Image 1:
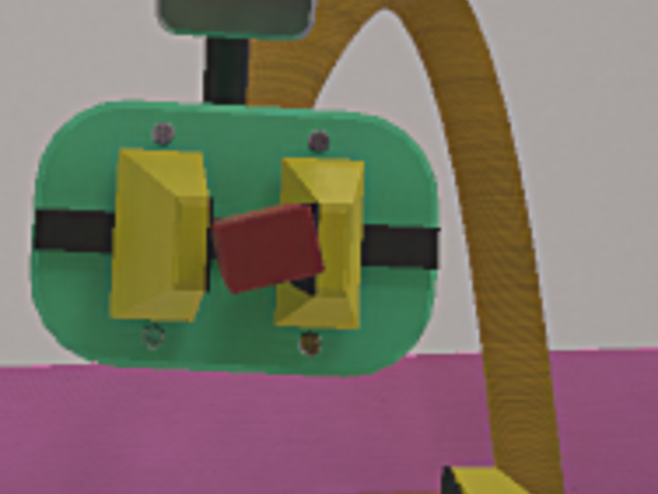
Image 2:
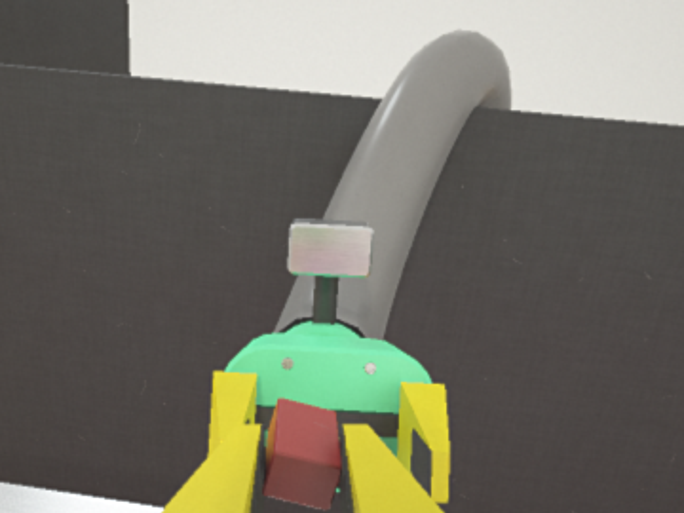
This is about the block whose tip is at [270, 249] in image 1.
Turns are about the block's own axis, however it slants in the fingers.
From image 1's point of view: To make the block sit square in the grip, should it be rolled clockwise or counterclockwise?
Clockwise

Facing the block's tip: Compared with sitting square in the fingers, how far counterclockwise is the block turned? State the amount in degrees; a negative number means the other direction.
16

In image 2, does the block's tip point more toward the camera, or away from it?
Away
